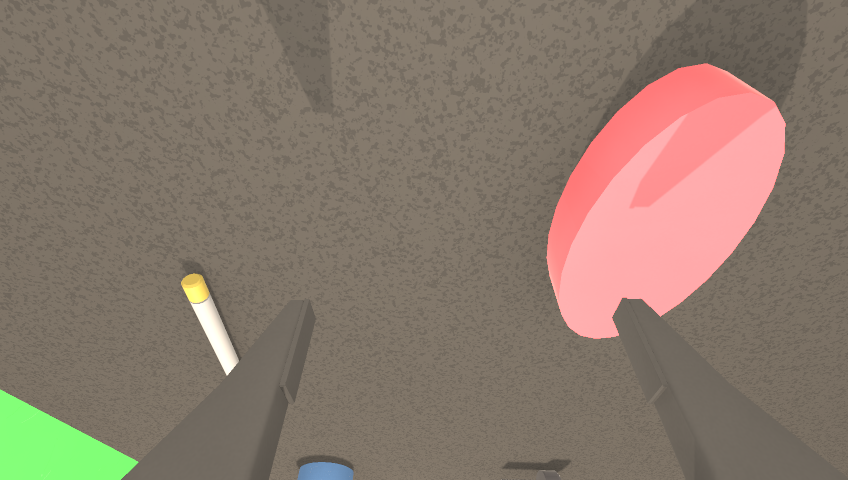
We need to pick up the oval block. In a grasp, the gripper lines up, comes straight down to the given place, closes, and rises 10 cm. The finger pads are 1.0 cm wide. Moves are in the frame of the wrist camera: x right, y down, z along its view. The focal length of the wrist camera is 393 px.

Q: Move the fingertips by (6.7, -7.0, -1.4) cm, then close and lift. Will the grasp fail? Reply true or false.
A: true
